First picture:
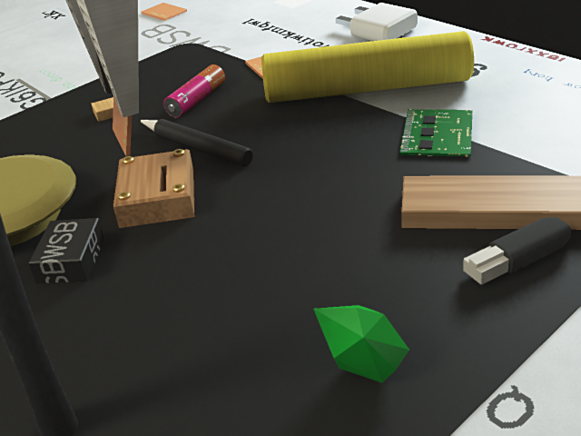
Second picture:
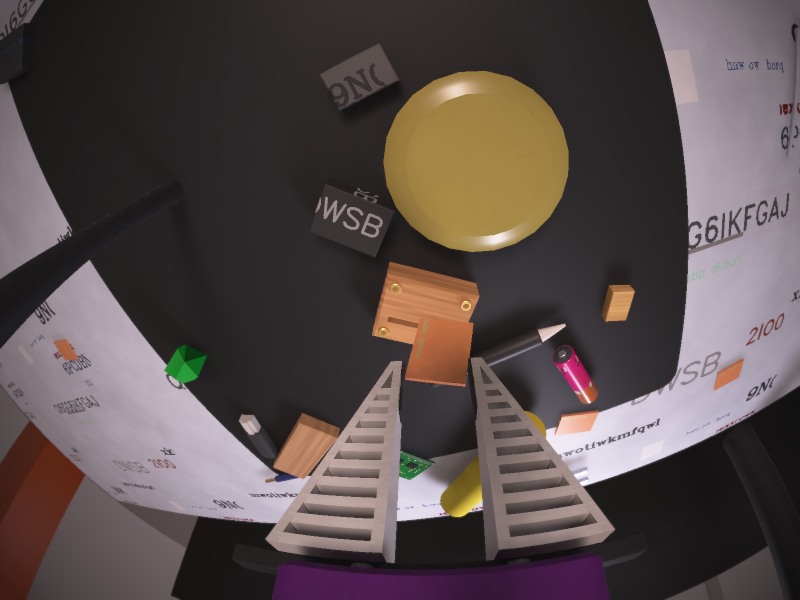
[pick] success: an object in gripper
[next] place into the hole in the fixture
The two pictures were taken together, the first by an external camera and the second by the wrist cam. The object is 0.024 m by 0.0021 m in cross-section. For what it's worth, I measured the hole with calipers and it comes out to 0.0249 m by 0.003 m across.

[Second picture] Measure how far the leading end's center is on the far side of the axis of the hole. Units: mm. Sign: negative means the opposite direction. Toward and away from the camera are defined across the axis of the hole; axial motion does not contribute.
-14.2
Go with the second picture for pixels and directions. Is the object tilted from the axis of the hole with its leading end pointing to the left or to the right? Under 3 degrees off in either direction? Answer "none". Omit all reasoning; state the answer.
Right
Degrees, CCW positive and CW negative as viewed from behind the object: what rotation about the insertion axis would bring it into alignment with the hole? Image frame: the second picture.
-19°
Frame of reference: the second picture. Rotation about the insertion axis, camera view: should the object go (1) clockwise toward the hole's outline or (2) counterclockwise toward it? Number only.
1
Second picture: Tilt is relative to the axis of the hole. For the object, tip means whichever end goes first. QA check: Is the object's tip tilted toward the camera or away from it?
The tip is tilted 12° toward the camera.
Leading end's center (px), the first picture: [121, 142]
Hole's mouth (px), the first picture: [163, 178]
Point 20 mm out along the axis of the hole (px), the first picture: [155, 144]
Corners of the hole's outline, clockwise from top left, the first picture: [160, 166], [166, 165], [165, 190], [159, 191]
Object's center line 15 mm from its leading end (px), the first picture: [122, 118]
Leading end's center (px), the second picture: [446, 321]
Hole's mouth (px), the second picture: [411, 324]
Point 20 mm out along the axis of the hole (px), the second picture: [410, 350]
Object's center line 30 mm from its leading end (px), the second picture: [435, 377]
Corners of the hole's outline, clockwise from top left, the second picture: [388, 316], [435, 327], [434, 332], [387, 321]
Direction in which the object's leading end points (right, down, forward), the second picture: [0.23, -0.70, 0.68]
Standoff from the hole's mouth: 17.6 mm
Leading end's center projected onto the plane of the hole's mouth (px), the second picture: [444, 300]
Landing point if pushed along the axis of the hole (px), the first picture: [128, 171]
